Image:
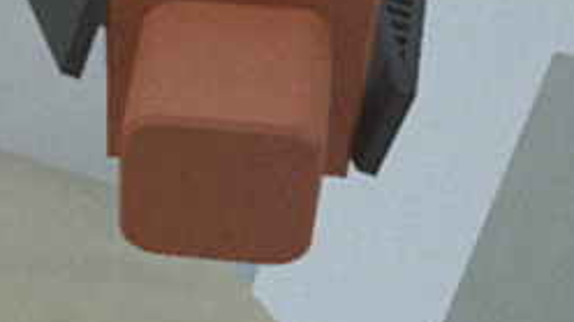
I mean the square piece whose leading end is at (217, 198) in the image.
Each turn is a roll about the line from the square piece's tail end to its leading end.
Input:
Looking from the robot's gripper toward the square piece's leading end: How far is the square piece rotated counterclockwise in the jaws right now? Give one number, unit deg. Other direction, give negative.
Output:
-18
